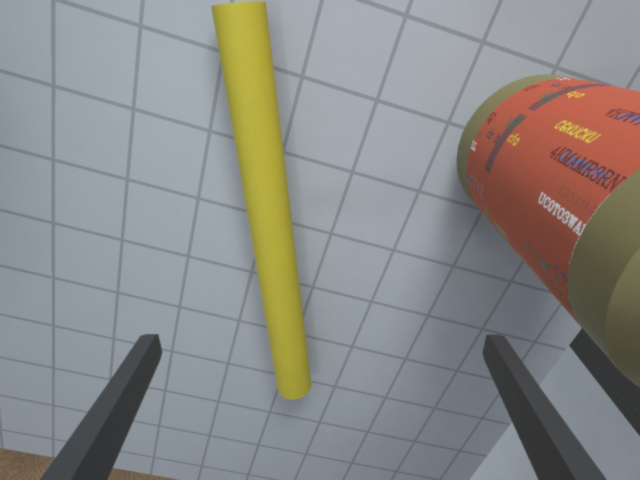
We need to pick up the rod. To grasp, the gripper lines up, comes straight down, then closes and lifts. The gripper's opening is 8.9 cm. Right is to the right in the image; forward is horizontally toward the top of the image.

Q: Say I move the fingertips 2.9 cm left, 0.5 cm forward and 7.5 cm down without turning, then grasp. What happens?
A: The fingers miss it, and close on air.
